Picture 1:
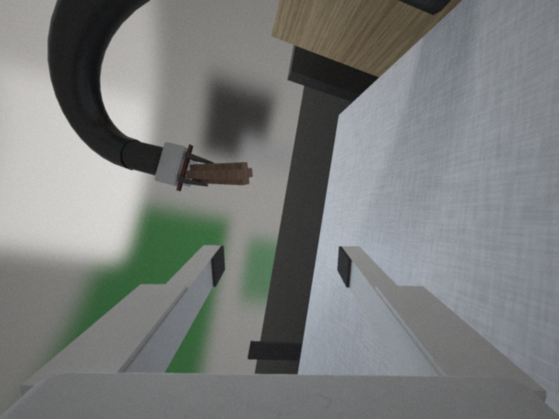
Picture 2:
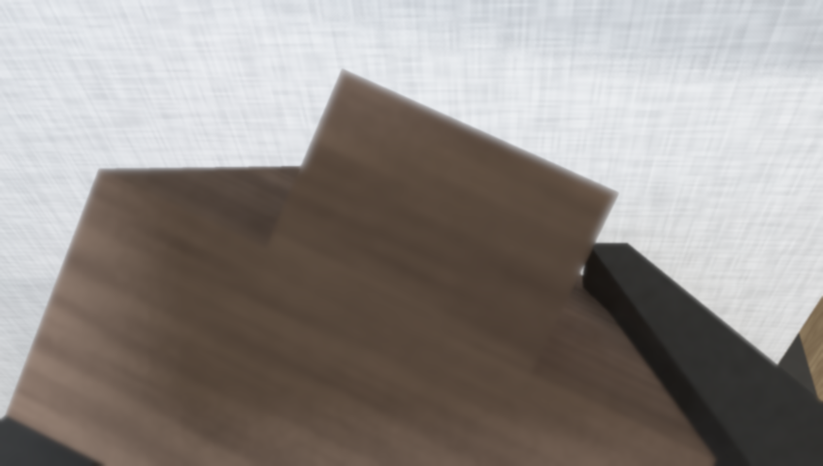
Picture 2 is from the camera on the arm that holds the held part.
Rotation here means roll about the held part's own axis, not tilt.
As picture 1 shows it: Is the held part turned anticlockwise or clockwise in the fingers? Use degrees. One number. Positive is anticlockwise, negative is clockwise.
24
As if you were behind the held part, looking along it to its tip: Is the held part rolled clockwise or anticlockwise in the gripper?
clockwise
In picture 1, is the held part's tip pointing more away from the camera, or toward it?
toward
